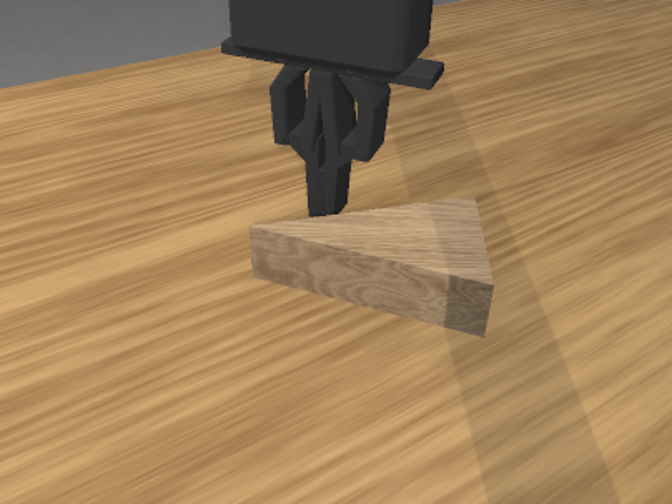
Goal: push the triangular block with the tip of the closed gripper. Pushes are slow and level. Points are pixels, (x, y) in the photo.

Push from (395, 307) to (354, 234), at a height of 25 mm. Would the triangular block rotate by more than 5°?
Yes
